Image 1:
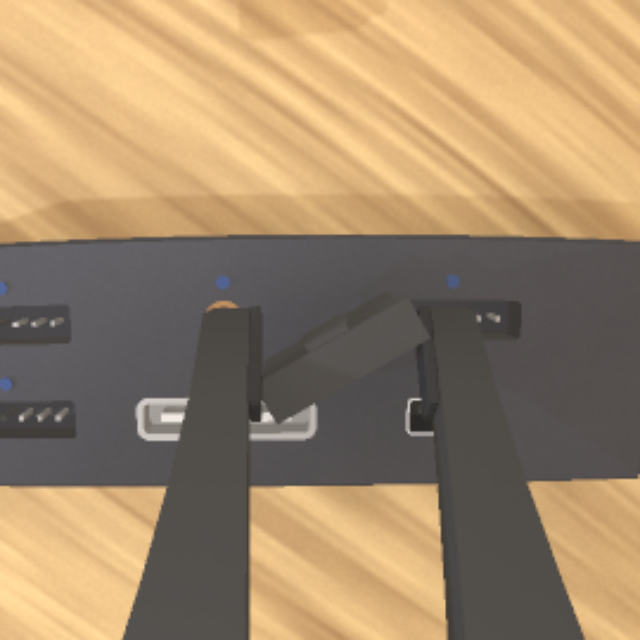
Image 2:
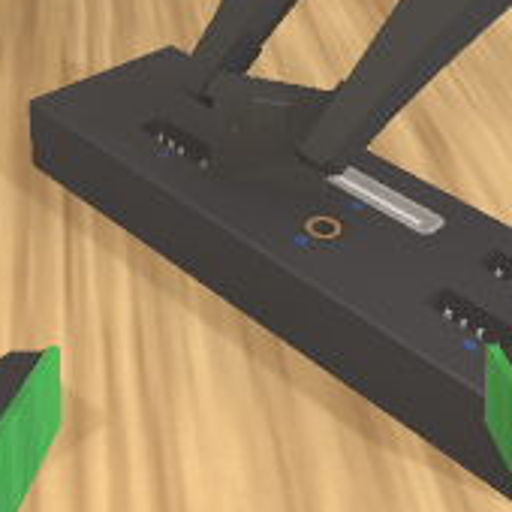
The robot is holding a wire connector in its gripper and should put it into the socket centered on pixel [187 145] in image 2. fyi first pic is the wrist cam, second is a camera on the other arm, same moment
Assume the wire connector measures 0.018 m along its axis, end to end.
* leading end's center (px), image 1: [333, 342]
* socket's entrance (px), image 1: [451, 319]
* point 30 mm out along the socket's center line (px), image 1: [501, 348]
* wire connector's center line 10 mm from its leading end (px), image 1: [337, 351]
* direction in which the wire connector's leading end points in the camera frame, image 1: [0.00, -0.20, 0.98]
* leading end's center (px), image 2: [267, 178]
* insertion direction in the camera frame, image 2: [-0.07, 0.82, 0.57]
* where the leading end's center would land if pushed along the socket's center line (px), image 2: [267, 179]
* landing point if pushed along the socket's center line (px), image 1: [333, 341]
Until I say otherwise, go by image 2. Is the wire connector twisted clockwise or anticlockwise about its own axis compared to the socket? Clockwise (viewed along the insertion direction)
anticlockwise
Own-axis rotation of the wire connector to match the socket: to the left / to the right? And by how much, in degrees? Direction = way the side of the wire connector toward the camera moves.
30° left
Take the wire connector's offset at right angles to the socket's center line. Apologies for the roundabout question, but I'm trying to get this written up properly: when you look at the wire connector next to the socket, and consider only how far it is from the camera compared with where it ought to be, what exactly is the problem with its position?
It's too close to the camera
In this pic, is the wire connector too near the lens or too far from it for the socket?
Too near
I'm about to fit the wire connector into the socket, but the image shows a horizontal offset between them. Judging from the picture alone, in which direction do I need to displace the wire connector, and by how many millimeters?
Left, 15.1 mm.
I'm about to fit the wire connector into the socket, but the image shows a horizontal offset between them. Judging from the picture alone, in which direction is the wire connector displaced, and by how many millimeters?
Right, 15.1 mm.
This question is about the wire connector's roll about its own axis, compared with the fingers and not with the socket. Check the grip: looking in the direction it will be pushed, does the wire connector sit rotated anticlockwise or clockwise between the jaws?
It sits rotated anticlockwise between the jaws.
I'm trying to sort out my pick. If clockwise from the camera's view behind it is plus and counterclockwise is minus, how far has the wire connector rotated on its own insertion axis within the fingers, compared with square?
-30°
